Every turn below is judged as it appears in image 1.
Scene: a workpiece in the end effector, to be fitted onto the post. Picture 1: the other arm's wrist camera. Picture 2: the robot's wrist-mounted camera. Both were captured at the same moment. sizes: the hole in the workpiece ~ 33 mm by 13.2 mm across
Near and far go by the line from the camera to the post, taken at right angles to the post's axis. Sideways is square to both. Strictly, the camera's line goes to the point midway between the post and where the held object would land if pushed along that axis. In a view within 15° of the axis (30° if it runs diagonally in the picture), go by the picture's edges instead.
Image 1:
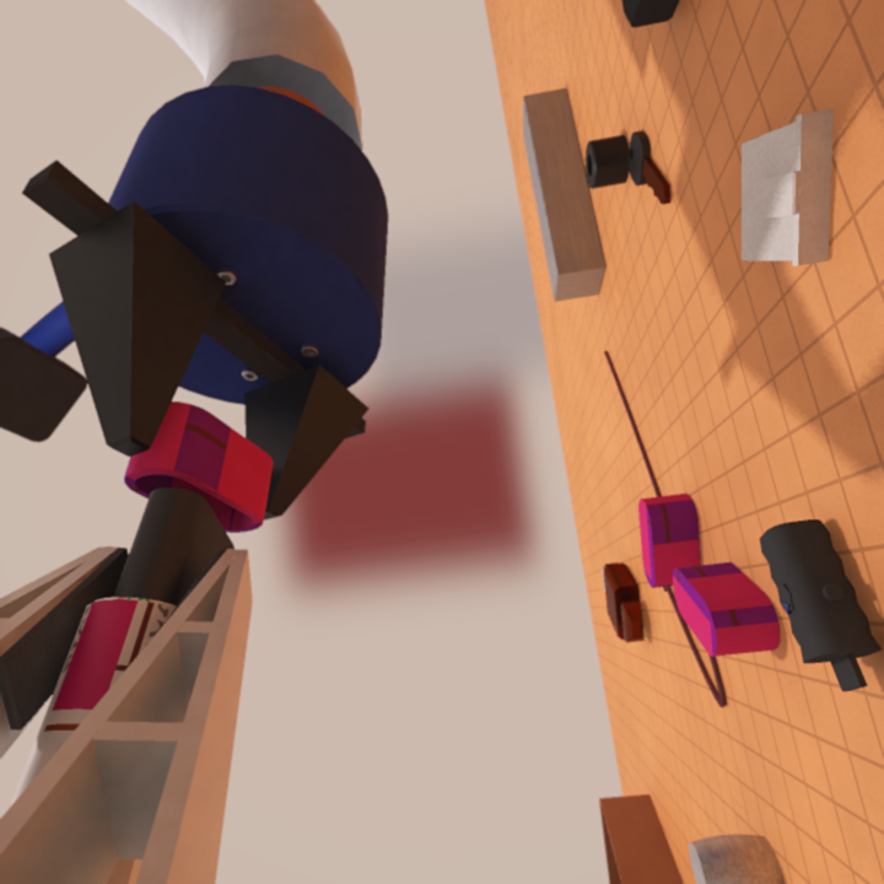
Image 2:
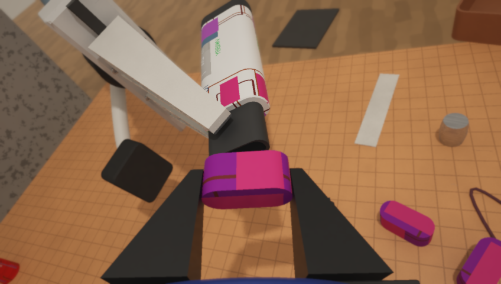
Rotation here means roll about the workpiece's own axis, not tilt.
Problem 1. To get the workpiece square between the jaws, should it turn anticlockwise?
Yes

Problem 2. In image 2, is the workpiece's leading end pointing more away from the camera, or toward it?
Away
